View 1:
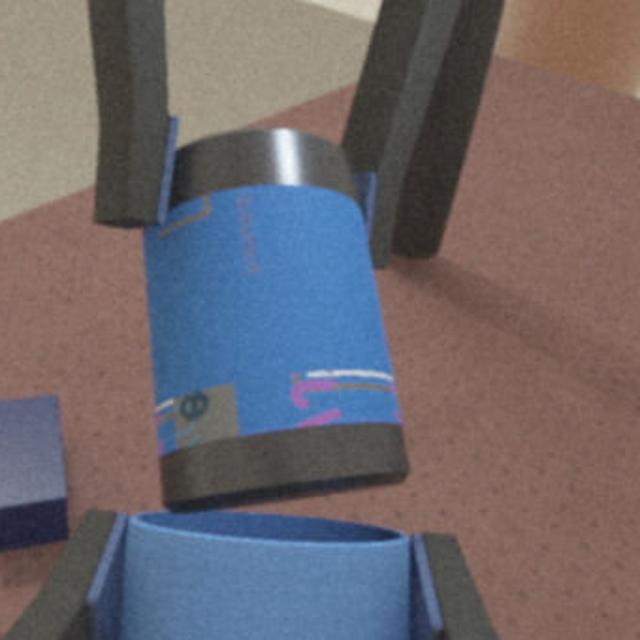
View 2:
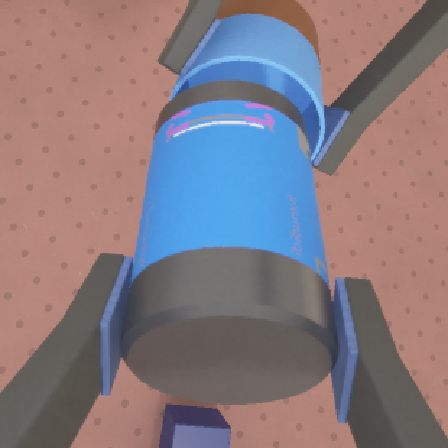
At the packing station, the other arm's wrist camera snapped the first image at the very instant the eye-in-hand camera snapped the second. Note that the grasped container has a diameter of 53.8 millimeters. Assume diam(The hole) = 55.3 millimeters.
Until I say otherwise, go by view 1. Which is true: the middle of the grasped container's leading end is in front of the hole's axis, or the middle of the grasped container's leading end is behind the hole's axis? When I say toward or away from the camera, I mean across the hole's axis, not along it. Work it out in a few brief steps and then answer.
View 1: leading end at (288, 498), hole at (268, 524)
View 2: leading end at (230, 133), hole at (243, 126)
Let g be the gap along the axis, d the offset away from view 1's camera, and s the offset to the right in view 1
s ≈ 3.8 mm
In view 1 it looks 5.4 mm out along the axis: 1.0 g + 0.09 d = 5.4
In view 2 it looks 3.0 mm out along the axis: 0.58 g + 0.71 d - 0.41 s = 3.0
Solving: g = 5.2 mm, d = 2.2 mm
=> Behind
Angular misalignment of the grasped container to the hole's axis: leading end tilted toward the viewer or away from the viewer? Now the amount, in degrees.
5° toward
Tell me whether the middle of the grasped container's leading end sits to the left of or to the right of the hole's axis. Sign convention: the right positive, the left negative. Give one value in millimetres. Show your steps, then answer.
Leading end at (288, 498), hole at (268, 524)
Gap along the axis ≈ 5.3 mm
Pushed straight in, it lands at (286, 524)
Its miss has a component of 18.0 px to the right
Scale that way ≈ 4.71 px/mm
Offset = 18.0 / 4.71 = 3.8 mm
=> +3.8
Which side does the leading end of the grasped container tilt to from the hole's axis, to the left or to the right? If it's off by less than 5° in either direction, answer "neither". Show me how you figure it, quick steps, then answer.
Leading end at (288, 498)
50 mm back along its center line: (259, 281)
If it were straight, that would be at (299, 275)
The difference has a component of 40.3 px to the left
At about 4.21 px/mm, that's 40.3 / 4.21 = 9.6 mm
Its rear end leans asin(9.6 / 50) = 11° that way, so its leading end points to the right
=> Right
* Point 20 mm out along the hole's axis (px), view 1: (274, 427)
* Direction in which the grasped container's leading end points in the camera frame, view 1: [0.13, 0.93, -0.34]
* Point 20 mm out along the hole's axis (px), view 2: (238, 161)
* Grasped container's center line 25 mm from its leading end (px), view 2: (230, 190)
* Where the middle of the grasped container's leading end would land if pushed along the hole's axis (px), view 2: (232, 124)
